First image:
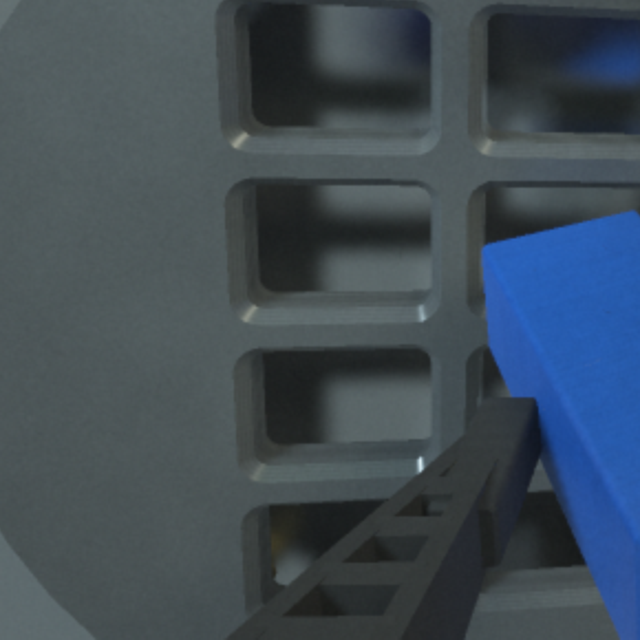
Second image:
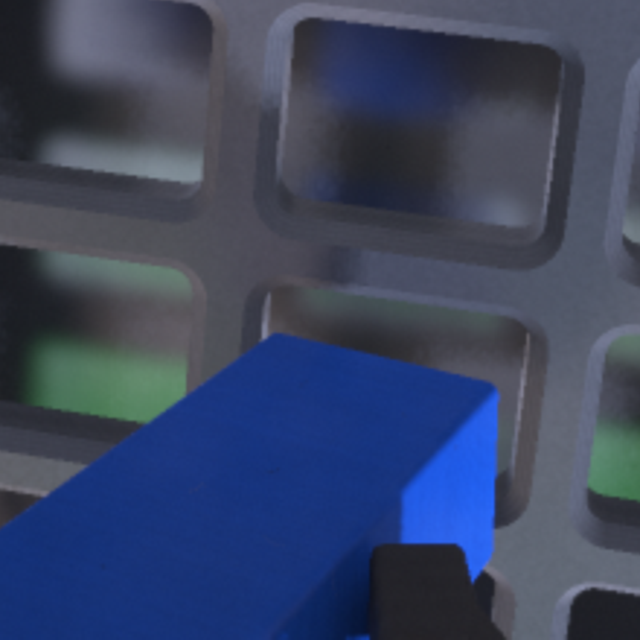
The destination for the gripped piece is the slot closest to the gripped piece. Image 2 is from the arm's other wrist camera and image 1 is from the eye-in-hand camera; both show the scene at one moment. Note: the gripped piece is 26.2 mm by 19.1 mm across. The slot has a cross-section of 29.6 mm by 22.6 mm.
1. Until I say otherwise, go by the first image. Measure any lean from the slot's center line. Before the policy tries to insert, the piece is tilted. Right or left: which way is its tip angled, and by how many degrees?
Left, 20 degrees
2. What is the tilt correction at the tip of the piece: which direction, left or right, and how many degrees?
Right, 20°
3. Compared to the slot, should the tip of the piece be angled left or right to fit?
Right.
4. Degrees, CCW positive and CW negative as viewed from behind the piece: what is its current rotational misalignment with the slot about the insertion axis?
5°
